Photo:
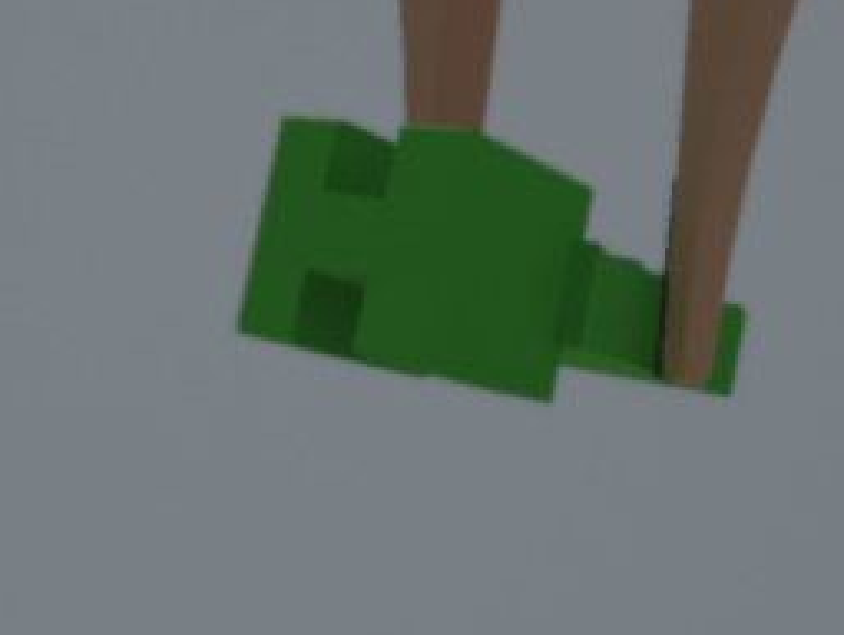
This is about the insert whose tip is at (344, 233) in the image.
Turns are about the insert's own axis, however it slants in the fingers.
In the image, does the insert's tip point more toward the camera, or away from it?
toward
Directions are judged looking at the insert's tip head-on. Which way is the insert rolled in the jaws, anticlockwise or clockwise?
clockwise
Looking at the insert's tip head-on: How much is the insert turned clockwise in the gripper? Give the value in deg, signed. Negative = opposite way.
6
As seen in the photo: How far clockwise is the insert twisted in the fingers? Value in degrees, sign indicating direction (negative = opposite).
6
